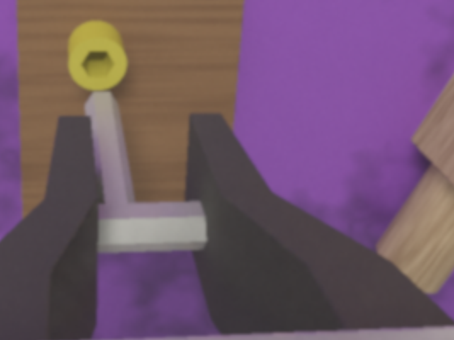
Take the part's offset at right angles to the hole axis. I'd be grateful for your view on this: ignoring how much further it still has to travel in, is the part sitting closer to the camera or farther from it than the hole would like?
farther
